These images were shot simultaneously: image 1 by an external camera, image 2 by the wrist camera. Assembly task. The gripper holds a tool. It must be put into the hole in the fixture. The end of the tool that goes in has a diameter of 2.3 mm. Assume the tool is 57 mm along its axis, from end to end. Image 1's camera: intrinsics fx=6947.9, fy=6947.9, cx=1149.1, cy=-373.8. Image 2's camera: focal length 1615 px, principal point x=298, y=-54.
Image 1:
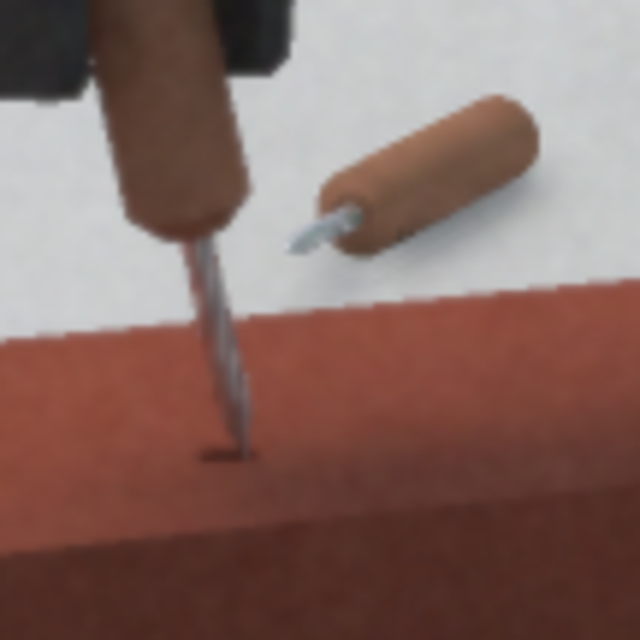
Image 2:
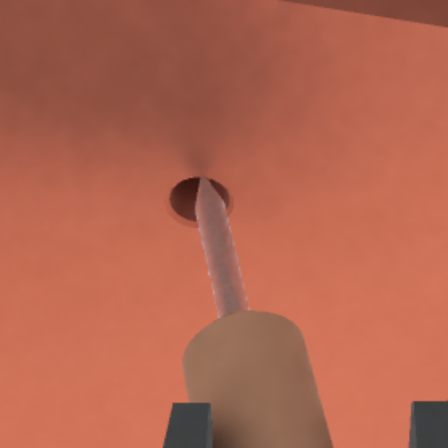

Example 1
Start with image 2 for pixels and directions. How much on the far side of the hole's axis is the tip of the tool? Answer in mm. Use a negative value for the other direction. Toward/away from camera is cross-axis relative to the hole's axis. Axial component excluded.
-2.9
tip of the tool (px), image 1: x=245, y=458
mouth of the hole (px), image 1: x=230, y=452
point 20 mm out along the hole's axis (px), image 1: x=223, y=157
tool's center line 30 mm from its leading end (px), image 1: x=150, y=29
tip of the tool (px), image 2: x=202, y=176
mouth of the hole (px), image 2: x=199, y=202
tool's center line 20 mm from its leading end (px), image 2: x=249, y=378
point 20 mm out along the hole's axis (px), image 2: x=184, y=407
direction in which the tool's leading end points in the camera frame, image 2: [-0.20, -0.56, 0.80]
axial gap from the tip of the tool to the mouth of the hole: 0.2 mm
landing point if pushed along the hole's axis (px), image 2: x=202, y=175
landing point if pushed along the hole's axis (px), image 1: x=245, y=461

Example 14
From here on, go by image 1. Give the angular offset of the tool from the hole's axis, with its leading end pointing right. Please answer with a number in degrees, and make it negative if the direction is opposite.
+11
